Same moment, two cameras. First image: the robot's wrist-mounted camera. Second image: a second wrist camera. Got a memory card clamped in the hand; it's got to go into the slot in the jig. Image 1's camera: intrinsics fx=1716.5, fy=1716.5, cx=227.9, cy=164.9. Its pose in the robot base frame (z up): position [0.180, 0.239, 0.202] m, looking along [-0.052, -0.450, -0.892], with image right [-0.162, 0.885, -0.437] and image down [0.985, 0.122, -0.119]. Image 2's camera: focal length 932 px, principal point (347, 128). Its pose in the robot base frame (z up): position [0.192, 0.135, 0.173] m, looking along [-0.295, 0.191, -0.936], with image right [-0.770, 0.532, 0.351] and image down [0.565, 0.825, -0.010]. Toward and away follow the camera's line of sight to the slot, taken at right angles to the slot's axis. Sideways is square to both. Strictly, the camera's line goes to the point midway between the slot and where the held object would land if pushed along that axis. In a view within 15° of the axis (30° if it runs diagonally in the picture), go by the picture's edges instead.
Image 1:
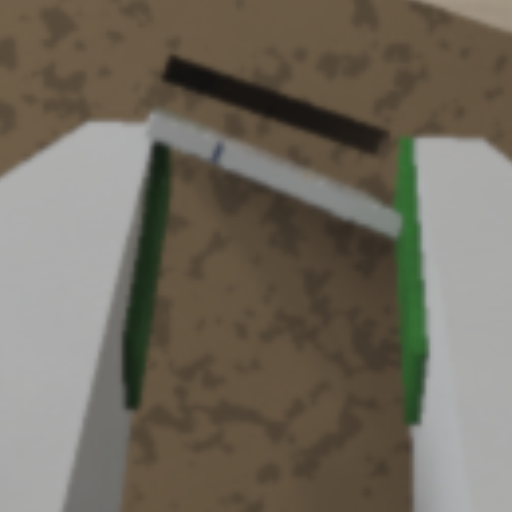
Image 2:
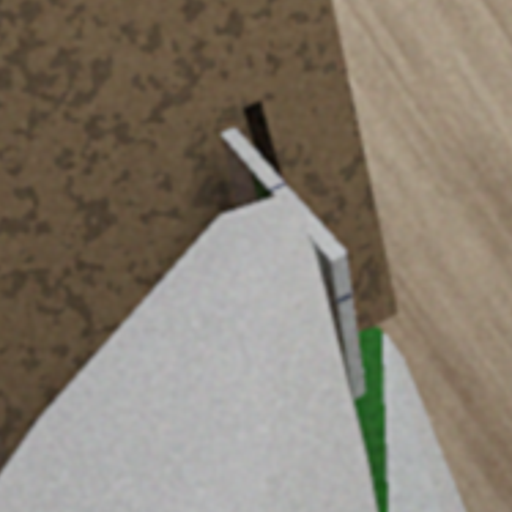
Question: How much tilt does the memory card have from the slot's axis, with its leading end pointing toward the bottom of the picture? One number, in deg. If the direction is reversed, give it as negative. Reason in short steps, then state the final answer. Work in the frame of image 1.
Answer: Leading end at (257, 159)
30 mm back along its center line: (274, 175)
If it were straight, that would be at (252, 167)
The difference has a component of 7.6 px toward the bottom of the picture
At about 11.41 px/mm, that's 7.6 / 11.41 = 0.7 mm
Its rear end leans asin(0.7 / 30) = 1° that way, so its leading end points toward the top of the picture
=> -1
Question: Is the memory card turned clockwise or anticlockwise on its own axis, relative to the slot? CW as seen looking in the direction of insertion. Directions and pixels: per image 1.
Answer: clockwise
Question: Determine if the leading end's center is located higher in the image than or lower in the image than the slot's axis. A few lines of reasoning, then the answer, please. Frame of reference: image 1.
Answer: Leading end at (257, 159), slot at (275, 106)
Gap along the axis ≈ 2.2 mm
Pushed straight in, it lands at (258, 159)
Its miss has a component of 52.9 px toward the bottom of the picture
Scale that way ≈ 9.41 px/mm
Offset = 52.9 / 9.41 = 5.6 mm
=> lower
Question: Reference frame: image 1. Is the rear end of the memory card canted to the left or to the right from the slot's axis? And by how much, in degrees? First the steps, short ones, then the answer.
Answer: Leading end at (257, 159)
30 mm back along its center line: (274, 175)
If it were straight, that would be at (252, 167)
The difference has a component of 22.2 px to the right
At about 11.42 px/mm, that's 22.2 / 11.42 = 1.9 mm
Its rear end leans asin(1.9 / 30) = 4° that way, so its leading end points to the left
=> right, 4 degrees
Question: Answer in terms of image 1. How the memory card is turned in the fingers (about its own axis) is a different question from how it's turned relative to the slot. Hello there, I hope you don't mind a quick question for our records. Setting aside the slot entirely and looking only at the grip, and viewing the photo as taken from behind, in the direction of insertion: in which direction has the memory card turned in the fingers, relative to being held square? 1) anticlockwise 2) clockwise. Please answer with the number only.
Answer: 2
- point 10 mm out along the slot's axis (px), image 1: (274, 105)
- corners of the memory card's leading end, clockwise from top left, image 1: (155, 106), (366, 193), (358, 212), (148, 125)
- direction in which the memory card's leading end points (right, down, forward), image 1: [-0.03, -0.05, 1.00]
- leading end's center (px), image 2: (241, 197)
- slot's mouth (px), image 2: (271, 174)
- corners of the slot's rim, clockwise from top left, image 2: (242, 107), (261, 99), (297, 234), (280, 242)
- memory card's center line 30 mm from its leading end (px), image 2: (341, 321)
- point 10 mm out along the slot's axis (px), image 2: (300, 204)
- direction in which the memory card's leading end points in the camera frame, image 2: [-0.49, -0.44, 0.75]
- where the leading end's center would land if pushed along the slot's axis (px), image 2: (236, 191)
